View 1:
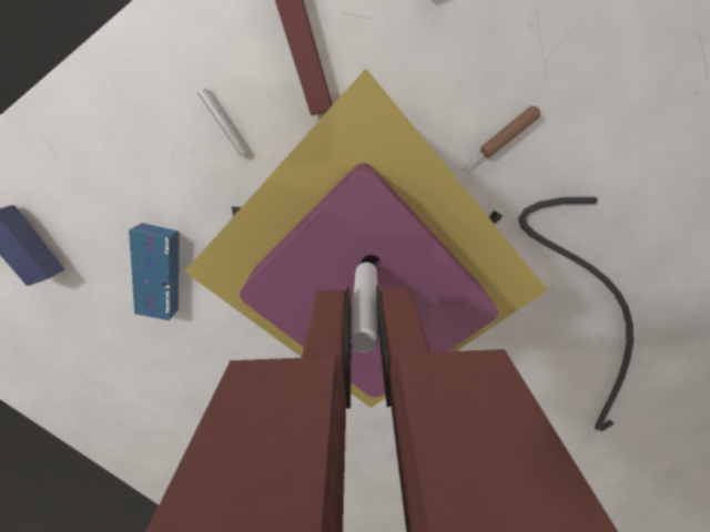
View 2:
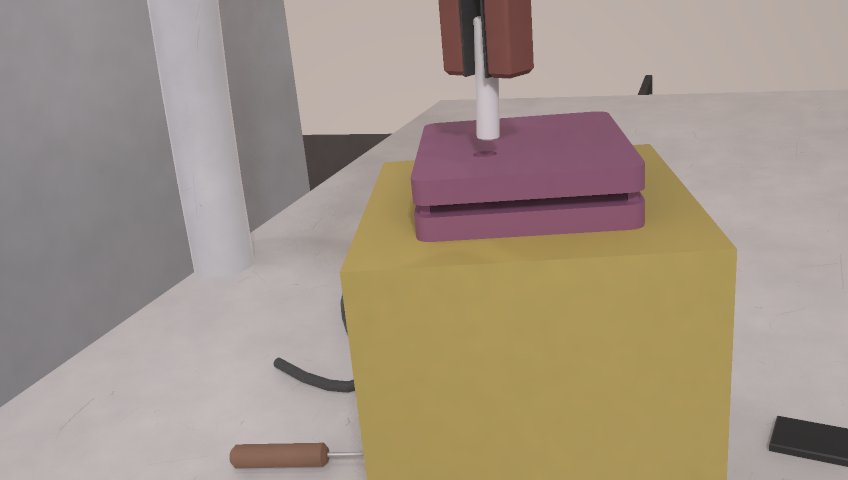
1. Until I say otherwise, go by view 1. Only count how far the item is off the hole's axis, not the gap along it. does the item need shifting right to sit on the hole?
yes

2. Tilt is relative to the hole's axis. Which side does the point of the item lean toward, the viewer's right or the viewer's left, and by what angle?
The viewer's right, 3°

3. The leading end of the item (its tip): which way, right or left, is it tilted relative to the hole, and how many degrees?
Right, 3°

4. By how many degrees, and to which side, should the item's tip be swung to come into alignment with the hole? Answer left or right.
3 degrees, left
